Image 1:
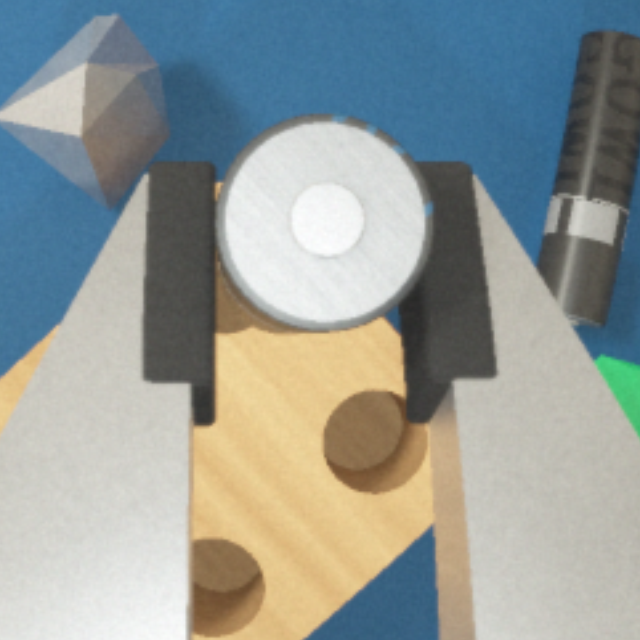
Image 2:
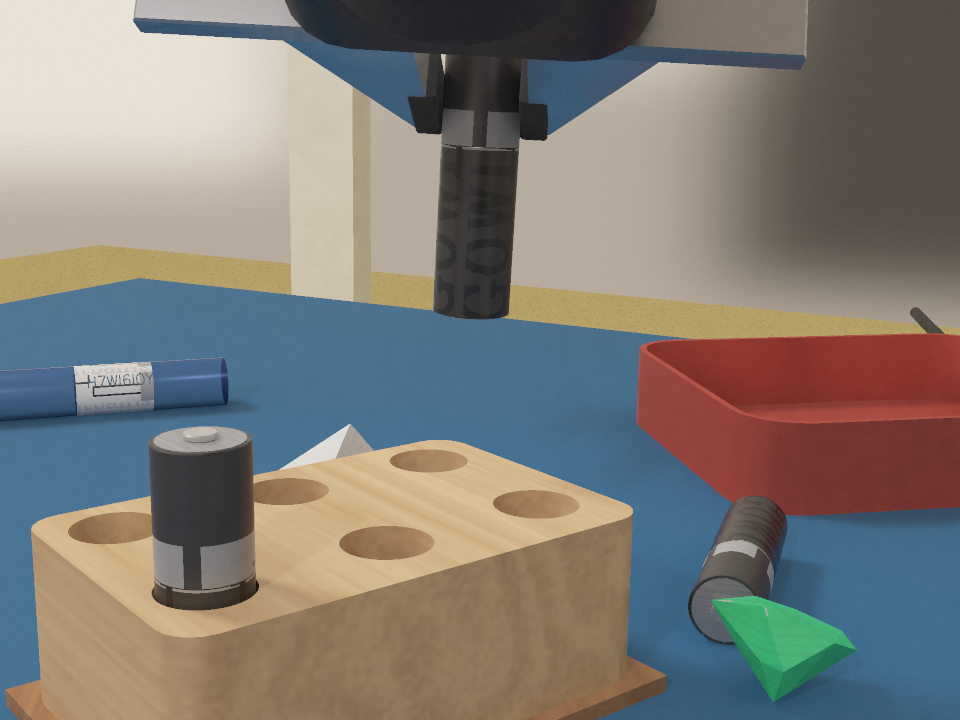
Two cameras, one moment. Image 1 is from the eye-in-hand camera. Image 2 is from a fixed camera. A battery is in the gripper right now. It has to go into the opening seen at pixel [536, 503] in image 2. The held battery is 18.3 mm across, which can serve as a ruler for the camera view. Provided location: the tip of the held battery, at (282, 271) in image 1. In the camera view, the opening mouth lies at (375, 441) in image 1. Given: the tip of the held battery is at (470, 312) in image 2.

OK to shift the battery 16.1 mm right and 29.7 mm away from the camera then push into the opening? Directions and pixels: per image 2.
Not yet. That move goes the wrong way. Swing the battery's back end 2 deg left, pivoting on its tip. Move the battery 16.1 mm right and 29.7 mm towards the camera. Then slide it straight in.
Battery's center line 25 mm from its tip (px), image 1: (293, 258)
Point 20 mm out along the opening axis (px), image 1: (388, 454)
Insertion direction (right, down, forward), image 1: [0.04, 0.13, 0.99]
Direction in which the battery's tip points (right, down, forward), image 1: [0.00, 0.13, 0.99]
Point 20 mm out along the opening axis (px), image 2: (538, 417)
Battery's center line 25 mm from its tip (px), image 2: (476, 208)
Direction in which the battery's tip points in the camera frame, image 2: [-0.06, 0.97, 0.22]
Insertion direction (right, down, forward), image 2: [-0.02, 0.98, 0.22]
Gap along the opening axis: 37.7 mm
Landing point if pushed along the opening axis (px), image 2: (468, 463)
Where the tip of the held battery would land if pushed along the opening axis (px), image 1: (279, 285)
